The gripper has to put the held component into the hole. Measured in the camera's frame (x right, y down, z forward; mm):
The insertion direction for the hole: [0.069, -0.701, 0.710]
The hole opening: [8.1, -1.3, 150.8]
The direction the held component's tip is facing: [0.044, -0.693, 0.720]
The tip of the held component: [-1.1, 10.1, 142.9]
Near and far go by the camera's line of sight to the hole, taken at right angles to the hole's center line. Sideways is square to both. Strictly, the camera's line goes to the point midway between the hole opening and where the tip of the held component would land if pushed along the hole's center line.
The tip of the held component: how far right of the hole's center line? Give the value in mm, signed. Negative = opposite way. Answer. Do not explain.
-8

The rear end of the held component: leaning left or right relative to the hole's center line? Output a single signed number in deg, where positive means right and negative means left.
1

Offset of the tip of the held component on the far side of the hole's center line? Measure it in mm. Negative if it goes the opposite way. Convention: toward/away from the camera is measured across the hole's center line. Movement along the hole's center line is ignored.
3

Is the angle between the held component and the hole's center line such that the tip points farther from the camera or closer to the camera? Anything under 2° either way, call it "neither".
neither
